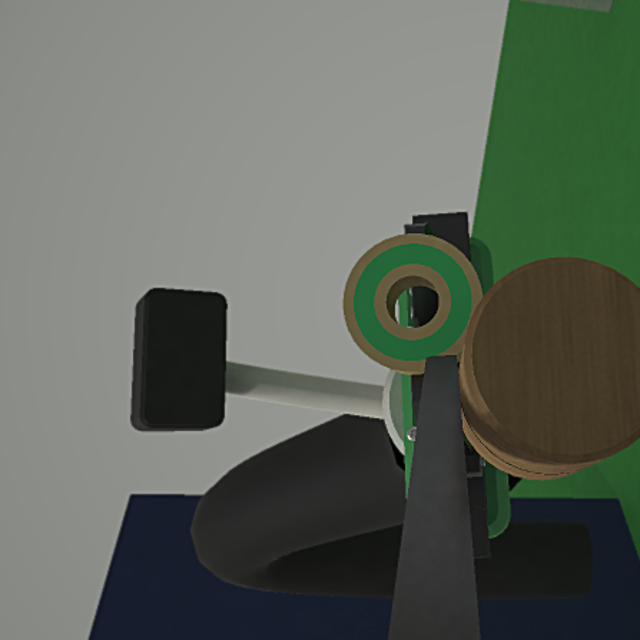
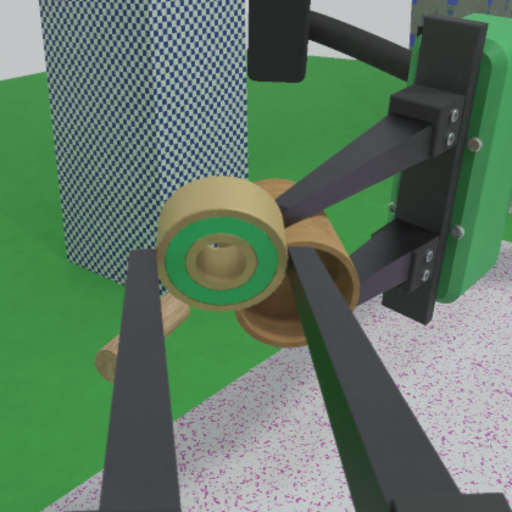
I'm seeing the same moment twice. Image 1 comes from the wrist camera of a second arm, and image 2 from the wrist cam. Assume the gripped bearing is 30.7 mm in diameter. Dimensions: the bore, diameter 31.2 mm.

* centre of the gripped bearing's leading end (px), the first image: [412, 301]
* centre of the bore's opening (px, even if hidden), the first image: [539, 394]
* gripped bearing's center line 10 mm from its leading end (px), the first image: [417, 308]
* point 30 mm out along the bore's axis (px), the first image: [522, 415]
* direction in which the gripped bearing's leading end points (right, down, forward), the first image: [-0.02, -0.15, -0.99]
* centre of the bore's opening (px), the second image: [296, 296]
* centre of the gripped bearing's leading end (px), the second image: [220, 229]
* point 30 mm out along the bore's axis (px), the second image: [325, 370]
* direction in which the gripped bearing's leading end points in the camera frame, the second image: [0.05, -0.55, 0.83]
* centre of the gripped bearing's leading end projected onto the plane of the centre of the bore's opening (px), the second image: [216, 215]
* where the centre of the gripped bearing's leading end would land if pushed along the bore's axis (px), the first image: [412, 293]

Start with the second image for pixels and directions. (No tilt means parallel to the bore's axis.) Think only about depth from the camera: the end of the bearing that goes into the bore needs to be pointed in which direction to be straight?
Away from the camera

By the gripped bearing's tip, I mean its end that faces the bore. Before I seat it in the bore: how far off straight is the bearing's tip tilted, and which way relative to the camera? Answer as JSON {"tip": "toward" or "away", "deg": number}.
{"tip": "toward", "deg": 4}

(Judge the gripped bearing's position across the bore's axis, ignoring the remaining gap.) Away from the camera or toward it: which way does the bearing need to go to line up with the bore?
away

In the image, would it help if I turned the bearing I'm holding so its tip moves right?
No

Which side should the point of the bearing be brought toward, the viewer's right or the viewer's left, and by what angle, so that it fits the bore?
The viewer's left, 8°

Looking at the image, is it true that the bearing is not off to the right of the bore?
Yes
